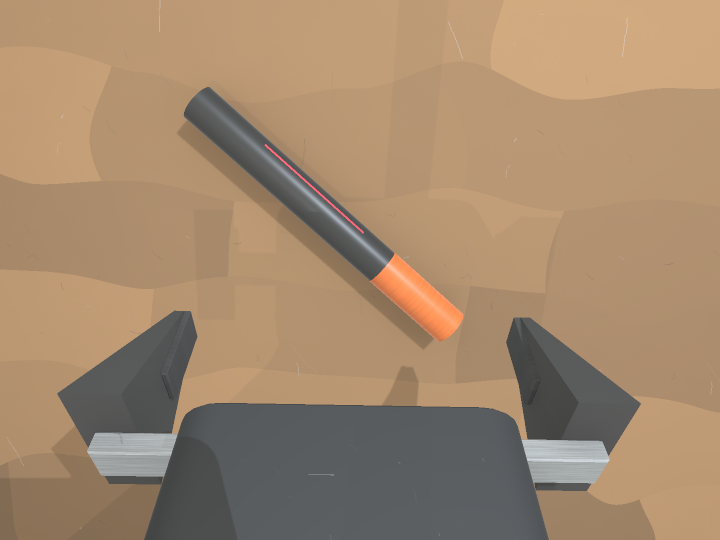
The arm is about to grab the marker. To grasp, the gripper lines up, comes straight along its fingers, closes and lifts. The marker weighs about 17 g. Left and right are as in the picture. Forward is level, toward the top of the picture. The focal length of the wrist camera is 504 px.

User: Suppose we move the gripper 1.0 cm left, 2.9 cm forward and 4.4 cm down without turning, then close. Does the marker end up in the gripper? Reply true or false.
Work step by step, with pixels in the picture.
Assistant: Open fingertips: (200, 223) and (455, 228)
Their height above the table: 1.6 cm
Way in: clear.
The fingers overlap it by 0.4 cm from their tips.
They meet a corner or a slope.
That's too steep for friction to hold.
Answer: false

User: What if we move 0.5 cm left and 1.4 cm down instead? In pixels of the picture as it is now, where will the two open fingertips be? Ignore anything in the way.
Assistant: (192, 312) and (482, 318)

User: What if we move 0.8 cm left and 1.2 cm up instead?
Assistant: (155, 334) and (495, 340)

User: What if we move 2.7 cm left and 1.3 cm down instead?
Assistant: (129, 313) and (422, 319)

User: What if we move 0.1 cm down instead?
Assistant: (195, 322) and (508, 328)
